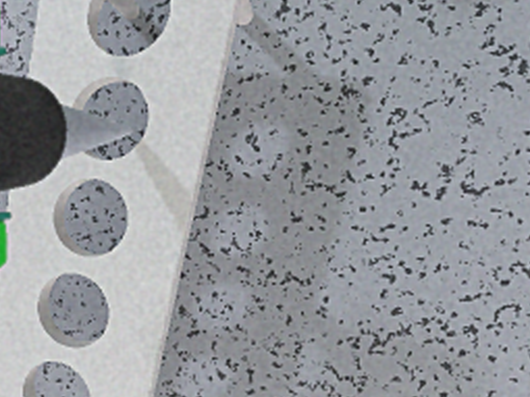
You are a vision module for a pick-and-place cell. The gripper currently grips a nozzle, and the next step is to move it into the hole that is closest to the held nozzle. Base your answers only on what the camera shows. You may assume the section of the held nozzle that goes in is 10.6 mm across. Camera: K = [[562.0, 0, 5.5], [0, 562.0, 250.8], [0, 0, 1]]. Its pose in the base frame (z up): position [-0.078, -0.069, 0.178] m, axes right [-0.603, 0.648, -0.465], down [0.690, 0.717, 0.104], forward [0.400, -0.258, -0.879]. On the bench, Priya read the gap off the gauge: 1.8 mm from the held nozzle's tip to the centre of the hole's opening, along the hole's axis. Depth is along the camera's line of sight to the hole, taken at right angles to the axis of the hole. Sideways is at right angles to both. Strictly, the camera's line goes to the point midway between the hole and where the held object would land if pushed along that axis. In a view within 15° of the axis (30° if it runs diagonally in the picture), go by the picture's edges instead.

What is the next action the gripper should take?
Tilt the nozzle's rear end 5° up in the image, pivoting on its tip. Shift the nozzle 5.7 mm farther from the camera. Then guide it straight in.

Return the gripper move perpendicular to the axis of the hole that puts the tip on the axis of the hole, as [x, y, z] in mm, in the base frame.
[1.2, -5.7, 0.0]

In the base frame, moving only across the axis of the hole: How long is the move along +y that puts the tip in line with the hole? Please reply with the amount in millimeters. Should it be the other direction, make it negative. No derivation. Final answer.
-5.7

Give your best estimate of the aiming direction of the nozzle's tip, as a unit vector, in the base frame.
[-0.06, -0.06, -1.00]

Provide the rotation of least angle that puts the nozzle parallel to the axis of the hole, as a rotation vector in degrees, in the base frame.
[3, -4, 0]

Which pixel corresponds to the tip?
(127, 130)

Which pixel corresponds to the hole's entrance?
(107, 118)

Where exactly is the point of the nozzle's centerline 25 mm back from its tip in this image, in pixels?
(88, 131)

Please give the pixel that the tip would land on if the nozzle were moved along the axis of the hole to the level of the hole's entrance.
(129, 131)
